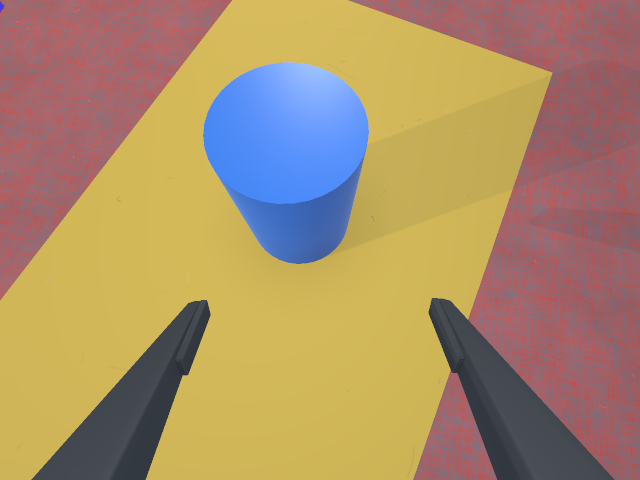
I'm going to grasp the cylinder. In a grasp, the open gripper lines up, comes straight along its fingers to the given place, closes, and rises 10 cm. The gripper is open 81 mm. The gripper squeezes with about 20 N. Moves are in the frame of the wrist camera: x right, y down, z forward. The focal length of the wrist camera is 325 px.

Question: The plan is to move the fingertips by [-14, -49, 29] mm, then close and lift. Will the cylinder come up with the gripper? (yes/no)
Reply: yes

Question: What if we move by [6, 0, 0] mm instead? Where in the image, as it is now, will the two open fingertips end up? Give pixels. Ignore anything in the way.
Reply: [224, 306] and [444, 305]

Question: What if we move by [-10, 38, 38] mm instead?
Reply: [215, 369] and [382, 368]
